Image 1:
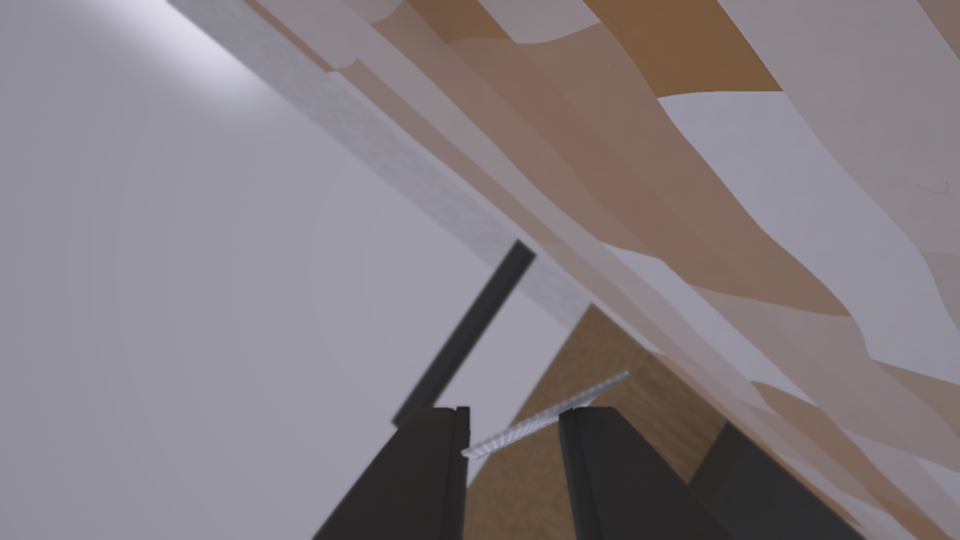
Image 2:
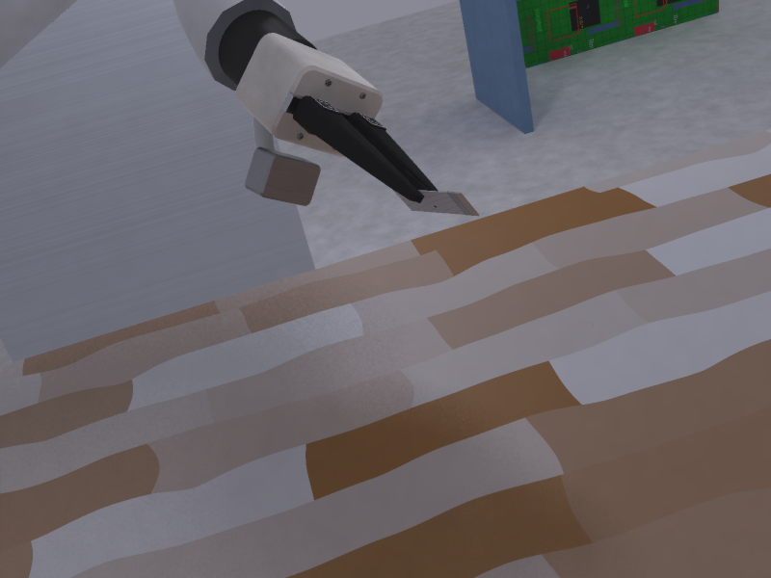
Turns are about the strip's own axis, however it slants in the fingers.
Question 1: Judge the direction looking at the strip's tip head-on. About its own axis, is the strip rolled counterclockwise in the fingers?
no
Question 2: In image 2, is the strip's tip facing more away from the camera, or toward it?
toward
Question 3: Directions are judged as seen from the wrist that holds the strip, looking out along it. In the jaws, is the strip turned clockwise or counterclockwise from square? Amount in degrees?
25 degrees counterclockwise
